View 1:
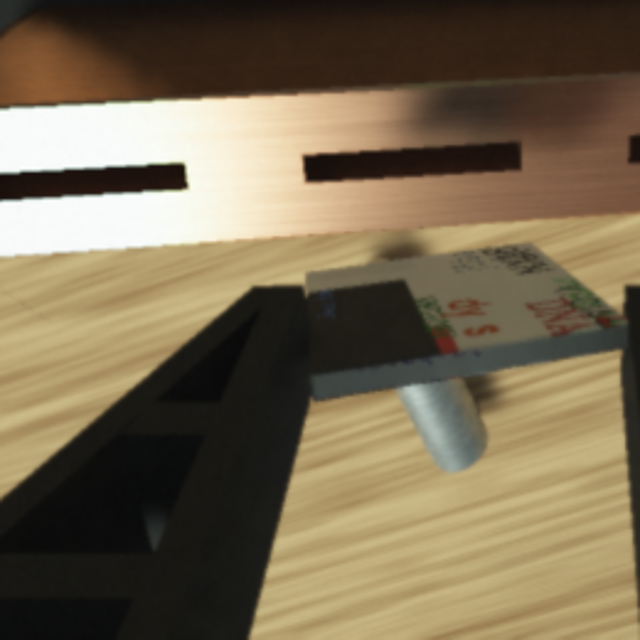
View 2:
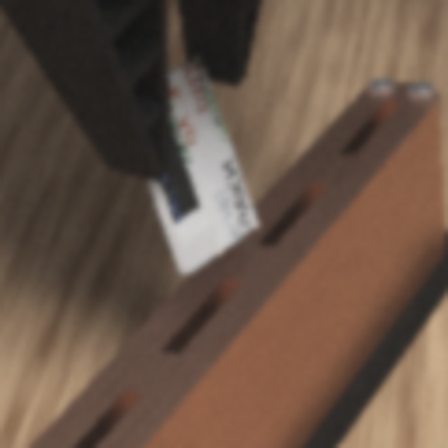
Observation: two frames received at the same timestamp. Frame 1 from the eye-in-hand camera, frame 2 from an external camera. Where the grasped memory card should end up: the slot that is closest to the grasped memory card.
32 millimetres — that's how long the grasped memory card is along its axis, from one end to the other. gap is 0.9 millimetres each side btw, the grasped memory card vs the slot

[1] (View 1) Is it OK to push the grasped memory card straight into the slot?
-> Not yet. Swing the grasped memory card's rear end 8 degrees to the left and 20 degrees away from the viewer, pivoting on its leading end. Shift the grasped memory card 1.2 mm to the left and 5.2 mm toward the viewer. Then guide it straight in.
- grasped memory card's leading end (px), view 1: (421, 266)
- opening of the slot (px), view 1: (413, 162)
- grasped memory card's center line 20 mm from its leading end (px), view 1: (452, 316)
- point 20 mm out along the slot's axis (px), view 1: (409, 253)
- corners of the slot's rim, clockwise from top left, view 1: (301, 154), (521, 141), (522, 170), (304, 183)
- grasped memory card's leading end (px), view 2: (221, 249)
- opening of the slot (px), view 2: (203, 315)
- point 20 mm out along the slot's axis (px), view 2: (188, 219)
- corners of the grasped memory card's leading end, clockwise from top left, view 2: (181, 274), (248, 228), (258, 226), (191, 272)
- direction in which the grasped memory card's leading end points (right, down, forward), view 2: [0.34, 0.90, 0.26]
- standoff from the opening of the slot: 14.1 mm
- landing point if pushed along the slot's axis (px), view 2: (230, 317)
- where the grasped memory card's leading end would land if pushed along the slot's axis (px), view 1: (422, 201)

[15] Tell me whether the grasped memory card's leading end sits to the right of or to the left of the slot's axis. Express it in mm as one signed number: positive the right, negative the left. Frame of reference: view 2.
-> 4.9

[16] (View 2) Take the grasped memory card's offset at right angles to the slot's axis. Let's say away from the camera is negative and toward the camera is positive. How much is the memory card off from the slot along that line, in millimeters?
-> +2.1 mm

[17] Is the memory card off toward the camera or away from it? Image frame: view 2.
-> toward
